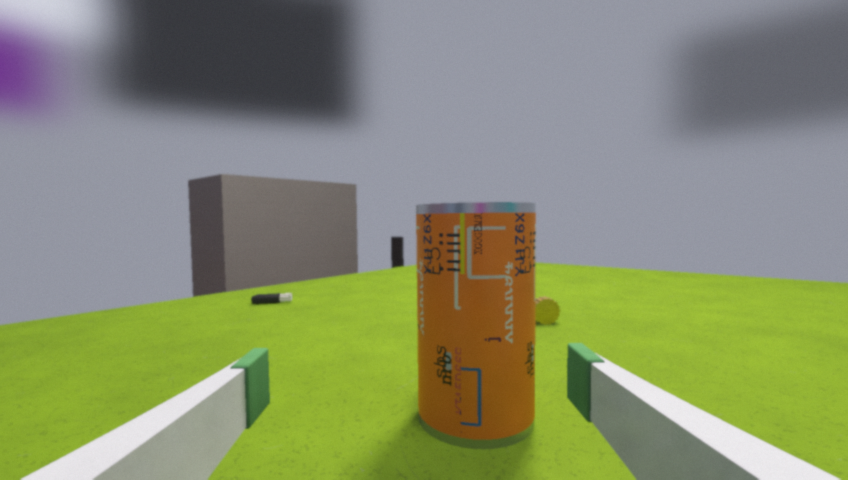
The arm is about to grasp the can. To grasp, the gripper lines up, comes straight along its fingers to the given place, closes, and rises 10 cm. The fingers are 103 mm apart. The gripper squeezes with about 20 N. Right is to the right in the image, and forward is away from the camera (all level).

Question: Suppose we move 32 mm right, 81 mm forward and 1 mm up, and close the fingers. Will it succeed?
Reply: Yes

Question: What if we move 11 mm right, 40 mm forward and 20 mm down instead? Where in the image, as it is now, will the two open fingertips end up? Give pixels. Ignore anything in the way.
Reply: (330, 382) and (558, 378)

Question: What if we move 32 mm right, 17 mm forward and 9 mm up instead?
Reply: (369, 333) and (633, 329)

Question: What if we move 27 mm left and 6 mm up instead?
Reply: (189, 359) and (488, 354)

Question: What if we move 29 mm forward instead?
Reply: (296, 347) and (541, 344)
